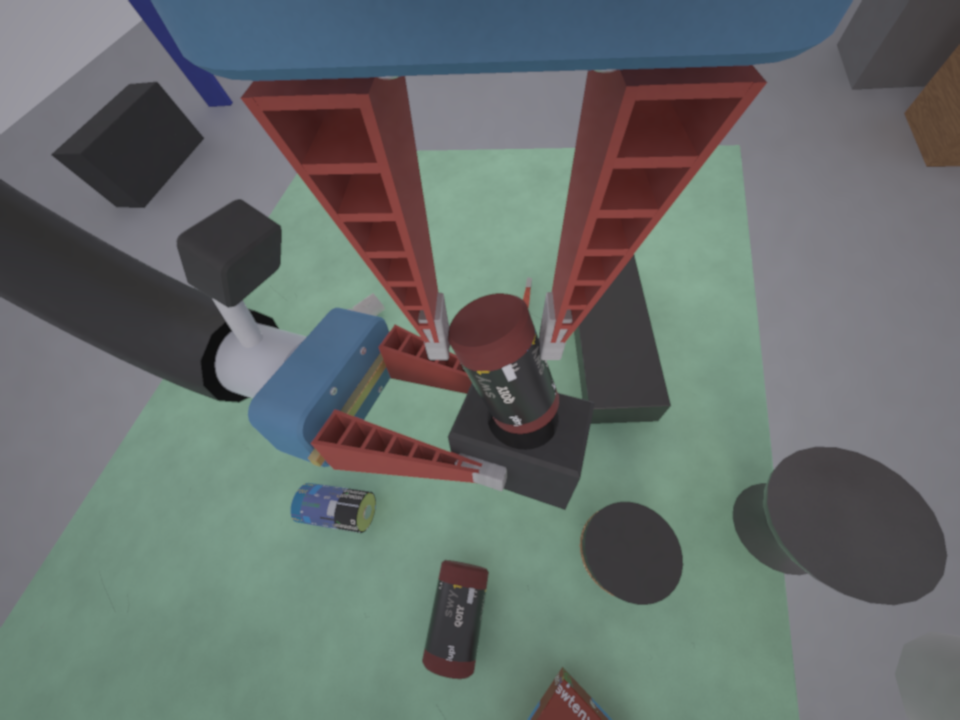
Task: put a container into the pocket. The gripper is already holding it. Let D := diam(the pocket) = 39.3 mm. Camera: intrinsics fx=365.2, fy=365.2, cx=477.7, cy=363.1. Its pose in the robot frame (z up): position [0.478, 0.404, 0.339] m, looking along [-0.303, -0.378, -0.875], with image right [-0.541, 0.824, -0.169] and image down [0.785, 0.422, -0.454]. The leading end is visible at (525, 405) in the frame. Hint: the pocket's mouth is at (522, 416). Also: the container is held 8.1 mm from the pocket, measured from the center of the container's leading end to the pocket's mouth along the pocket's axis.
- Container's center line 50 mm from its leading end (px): (495, 341)
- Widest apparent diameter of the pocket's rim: 72 px
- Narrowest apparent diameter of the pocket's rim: 61 px
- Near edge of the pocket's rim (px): (518, 449)
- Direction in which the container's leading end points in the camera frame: [0.36, 0.65, 0.67]
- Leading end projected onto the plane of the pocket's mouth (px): (524, 413)
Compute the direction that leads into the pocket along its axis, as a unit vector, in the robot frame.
[0.24, 0.00, -0.97]
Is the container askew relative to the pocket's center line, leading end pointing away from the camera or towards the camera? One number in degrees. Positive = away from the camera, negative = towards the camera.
-1
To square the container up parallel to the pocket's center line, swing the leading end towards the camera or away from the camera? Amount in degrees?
Away, 1 degree
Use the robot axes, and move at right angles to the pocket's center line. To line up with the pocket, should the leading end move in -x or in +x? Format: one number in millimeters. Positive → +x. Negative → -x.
2.4
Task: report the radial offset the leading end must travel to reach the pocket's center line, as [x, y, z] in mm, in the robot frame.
[2.4, 0.1, 0.6]
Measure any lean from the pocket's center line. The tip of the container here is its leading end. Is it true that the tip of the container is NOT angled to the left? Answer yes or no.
yes
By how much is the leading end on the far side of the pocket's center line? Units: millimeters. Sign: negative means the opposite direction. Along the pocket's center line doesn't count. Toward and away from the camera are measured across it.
2.3
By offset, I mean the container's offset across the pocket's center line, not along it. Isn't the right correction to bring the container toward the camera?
Yes
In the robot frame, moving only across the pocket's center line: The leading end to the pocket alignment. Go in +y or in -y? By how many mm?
+y, 0.1 mm
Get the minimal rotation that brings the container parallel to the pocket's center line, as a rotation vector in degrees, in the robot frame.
[-18, -7, -4]
